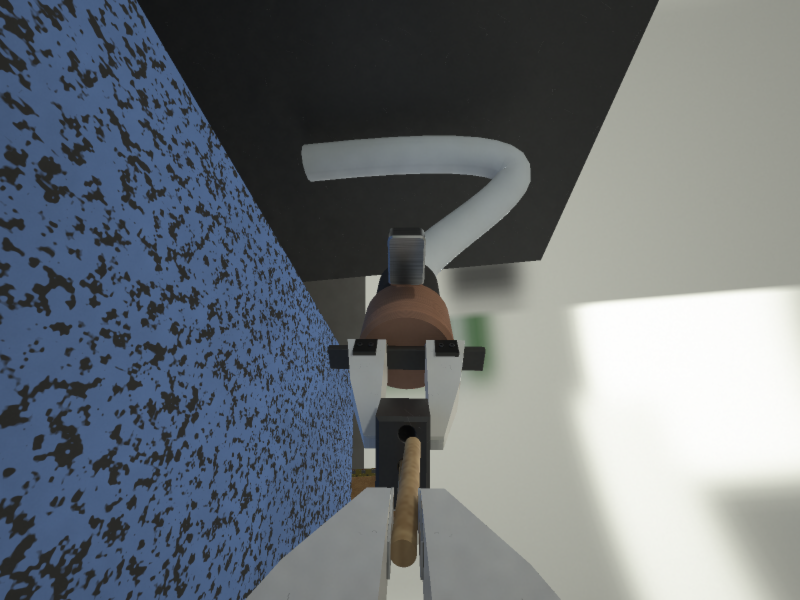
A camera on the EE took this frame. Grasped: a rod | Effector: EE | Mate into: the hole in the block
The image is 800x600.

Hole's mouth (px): (406, 434)
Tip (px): (412, 444)
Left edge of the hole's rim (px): (398, 434)
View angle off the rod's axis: 23°
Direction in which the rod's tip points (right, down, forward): [0.08, -0.01, 1.00]
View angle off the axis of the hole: 24°
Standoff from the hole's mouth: 8 mm
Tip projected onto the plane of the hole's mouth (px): (412, 437)
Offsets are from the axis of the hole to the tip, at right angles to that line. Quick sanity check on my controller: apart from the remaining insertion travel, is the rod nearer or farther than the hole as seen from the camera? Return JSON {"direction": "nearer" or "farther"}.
{"direction": "farther"}
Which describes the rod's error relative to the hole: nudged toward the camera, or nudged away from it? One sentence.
It's nudged away from the camera.
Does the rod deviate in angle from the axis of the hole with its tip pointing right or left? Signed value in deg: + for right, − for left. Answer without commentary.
+3
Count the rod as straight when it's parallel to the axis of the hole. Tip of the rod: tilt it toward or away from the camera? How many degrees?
Toward, 2°
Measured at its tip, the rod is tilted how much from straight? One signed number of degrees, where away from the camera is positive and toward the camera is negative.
+2°
